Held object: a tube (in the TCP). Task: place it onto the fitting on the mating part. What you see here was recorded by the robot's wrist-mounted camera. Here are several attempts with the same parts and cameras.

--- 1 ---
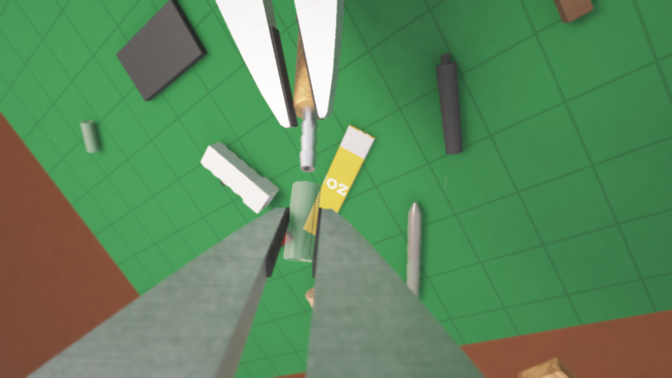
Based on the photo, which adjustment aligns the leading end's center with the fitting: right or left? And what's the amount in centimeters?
0.0 cm

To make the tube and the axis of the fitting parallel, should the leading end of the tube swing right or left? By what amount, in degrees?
4° left

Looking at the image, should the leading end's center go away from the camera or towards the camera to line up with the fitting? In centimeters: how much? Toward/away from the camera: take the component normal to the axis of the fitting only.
0.0 cm
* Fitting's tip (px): [307, 168]
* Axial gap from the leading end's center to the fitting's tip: 0.7 cm

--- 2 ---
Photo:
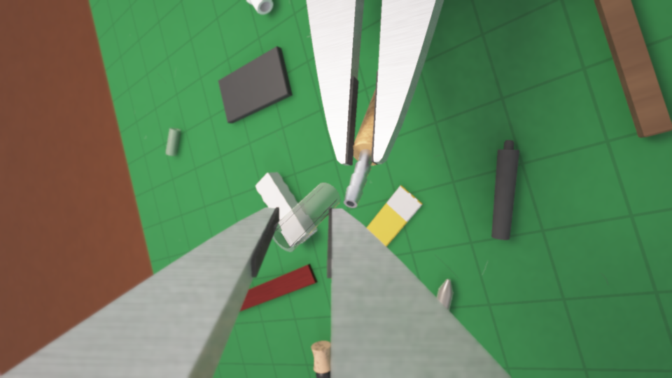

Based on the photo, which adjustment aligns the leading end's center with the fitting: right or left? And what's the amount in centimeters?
0.9 cm right

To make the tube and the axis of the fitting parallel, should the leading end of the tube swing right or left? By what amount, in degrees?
19° left

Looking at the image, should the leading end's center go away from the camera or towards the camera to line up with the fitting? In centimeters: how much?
0.4 cm away
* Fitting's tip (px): [350, 203]
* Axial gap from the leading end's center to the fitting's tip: 0.2 cm

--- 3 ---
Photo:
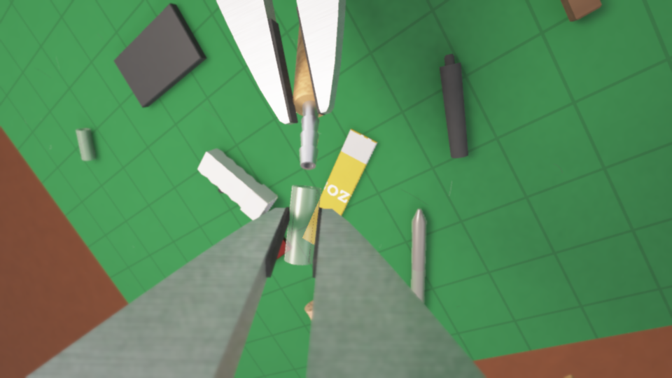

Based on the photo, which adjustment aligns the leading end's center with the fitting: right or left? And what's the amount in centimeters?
0.0 cm

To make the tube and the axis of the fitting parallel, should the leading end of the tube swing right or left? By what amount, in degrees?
3° left

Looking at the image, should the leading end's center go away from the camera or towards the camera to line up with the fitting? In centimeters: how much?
0.4 cm towards
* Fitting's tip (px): [308, 165]
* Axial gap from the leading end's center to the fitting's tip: 0.6 cm

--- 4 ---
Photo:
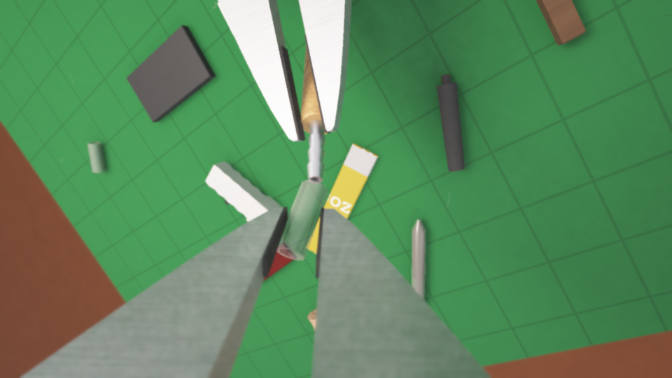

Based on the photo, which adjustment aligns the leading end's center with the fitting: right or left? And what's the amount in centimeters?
0.0 cm

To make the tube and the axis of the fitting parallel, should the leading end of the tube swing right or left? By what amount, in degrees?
16° left

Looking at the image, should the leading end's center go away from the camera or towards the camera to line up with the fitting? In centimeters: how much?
0.1 cm away
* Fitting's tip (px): [315, 180]
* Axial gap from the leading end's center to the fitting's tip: 0.4 cm

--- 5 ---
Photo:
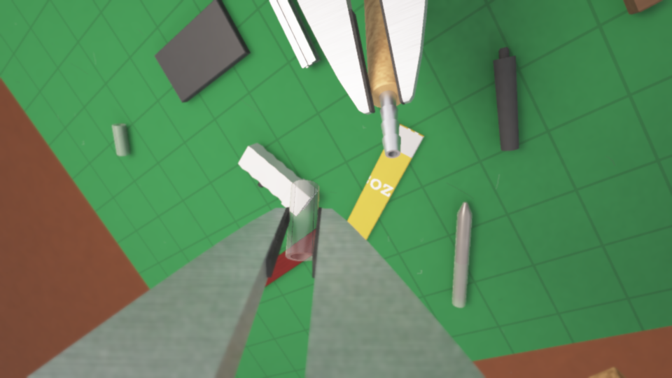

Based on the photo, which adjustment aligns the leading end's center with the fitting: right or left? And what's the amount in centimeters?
3.1 cm right

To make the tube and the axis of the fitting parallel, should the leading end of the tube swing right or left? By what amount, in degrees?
0°

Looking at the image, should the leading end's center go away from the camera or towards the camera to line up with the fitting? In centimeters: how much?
0.8 cm towards
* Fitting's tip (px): [392, 154]
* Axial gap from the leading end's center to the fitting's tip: 0.8 cm

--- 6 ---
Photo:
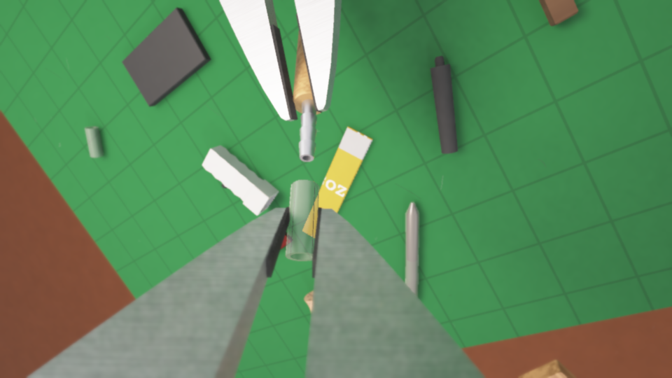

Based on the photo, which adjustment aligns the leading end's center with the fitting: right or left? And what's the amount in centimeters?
0.0 cm

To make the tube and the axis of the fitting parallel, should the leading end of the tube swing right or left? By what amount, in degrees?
0°

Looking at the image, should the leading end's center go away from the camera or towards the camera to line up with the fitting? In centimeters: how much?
0.0 cm
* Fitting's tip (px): [306, 158]
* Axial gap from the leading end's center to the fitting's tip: 1.2 cm

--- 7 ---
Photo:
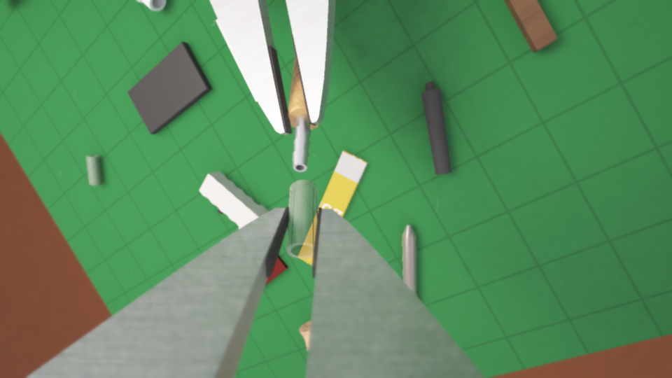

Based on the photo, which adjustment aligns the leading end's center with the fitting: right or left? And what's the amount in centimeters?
0.2 cm left

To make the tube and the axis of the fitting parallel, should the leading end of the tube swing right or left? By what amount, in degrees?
2° right

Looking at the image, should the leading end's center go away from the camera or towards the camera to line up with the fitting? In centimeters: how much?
0.0 cm
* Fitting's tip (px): [300, 167]
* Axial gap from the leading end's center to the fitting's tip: 1.0 cm
